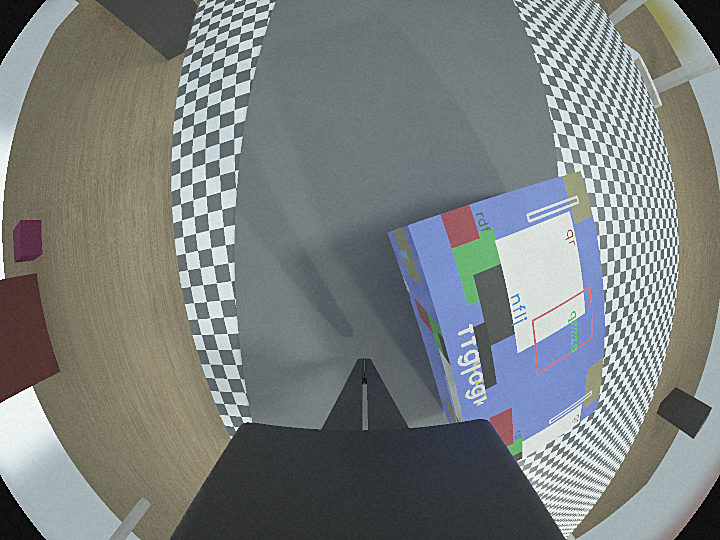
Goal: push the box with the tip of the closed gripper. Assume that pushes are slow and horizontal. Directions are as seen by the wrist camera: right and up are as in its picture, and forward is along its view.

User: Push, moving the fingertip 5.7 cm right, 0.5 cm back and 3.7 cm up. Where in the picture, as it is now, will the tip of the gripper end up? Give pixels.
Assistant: (455, 302)

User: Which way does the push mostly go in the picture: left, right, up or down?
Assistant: right

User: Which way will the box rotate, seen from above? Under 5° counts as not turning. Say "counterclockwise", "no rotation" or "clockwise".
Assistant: clockwise
